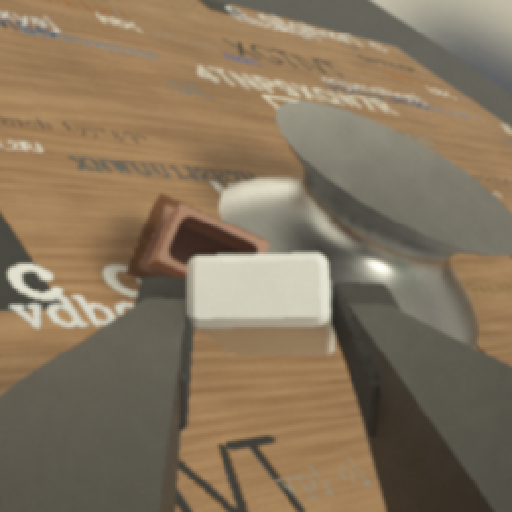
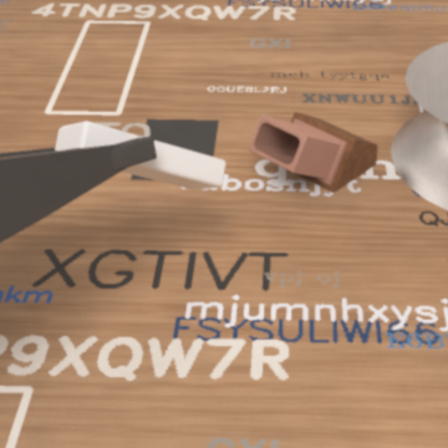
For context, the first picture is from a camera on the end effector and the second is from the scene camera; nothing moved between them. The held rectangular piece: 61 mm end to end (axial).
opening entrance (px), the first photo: (213, 251)
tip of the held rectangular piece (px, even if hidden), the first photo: (283, 331)
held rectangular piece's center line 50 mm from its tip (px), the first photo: (262, 299)
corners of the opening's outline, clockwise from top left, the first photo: (184, 212), (261, 246), (243, 290), (165, 256)
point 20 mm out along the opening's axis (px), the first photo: (225, 247)
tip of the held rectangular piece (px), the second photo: (210, 175)
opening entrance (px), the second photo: (276, 143)
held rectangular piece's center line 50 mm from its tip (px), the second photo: (97, 145)
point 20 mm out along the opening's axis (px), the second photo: (250, 137)
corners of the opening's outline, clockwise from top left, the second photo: (262, 120), (301, 138), (290, 166), (252, 147)
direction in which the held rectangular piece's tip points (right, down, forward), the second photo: [0.76, 0.25, 0.60]
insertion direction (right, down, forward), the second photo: [0.55, 0.14, 0.82]
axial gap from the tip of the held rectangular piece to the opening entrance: 53.8 mm
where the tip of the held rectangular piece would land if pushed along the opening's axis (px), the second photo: (287, 187)
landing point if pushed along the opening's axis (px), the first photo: (237, 324)
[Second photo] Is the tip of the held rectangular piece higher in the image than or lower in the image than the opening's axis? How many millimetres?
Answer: lower, 18.3 mm
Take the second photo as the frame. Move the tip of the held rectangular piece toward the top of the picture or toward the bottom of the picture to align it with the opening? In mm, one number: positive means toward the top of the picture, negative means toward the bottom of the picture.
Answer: 18.3
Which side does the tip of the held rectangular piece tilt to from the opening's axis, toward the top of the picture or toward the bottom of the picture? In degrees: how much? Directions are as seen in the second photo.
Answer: down, 4°
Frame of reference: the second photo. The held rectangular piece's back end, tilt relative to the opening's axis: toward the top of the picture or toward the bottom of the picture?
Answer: up
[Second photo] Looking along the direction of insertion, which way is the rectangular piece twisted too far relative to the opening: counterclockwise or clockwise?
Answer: counterclockwise
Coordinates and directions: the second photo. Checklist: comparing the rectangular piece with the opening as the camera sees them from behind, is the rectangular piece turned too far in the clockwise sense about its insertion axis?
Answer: No
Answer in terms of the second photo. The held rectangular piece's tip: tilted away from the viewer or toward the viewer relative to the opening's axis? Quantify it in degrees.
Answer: toward, 18°
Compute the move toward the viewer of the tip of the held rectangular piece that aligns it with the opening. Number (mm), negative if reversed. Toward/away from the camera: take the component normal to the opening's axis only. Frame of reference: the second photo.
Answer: -9.9
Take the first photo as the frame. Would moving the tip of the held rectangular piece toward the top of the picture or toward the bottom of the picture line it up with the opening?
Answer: up
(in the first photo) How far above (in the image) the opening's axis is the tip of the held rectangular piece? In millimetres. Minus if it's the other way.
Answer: -19.8
